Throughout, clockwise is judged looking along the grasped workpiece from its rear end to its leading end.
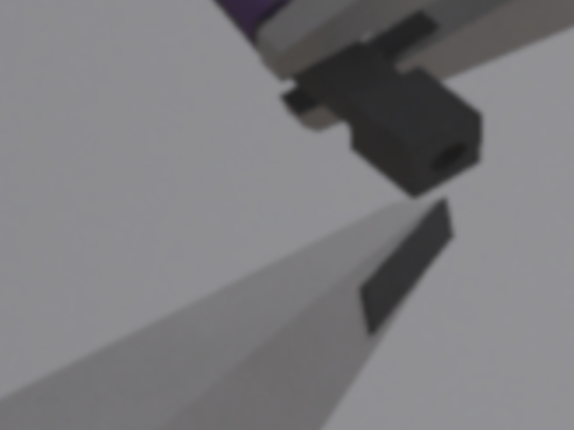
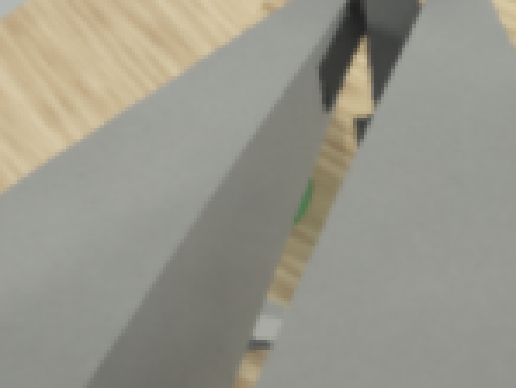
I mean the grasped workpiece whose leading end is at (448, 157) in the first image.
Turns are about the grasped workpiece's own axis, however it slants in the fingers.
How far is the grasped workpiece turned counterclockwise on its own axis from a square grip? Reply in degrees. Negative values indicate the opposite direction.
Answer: 14
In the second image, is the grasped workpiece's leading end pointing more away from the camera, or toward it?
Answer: away
